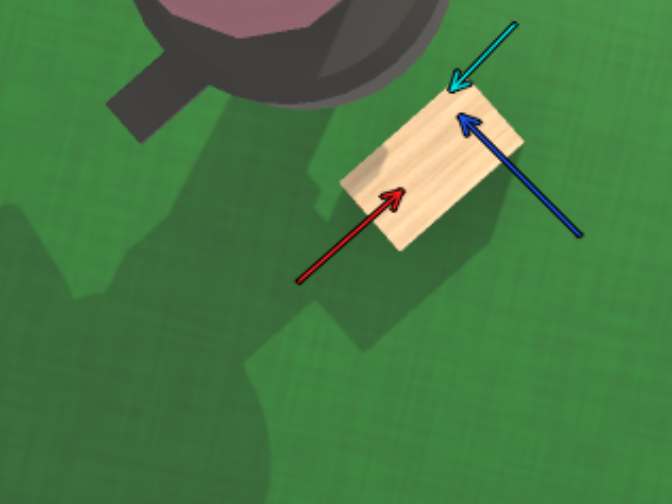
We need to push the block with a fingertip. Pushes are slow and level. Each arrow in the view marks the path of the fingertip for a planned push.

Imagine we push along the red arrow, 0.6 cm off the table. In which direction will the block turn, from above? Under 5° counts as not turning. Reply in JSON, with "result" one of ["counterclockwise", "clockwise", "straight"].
{"result": "straight"}
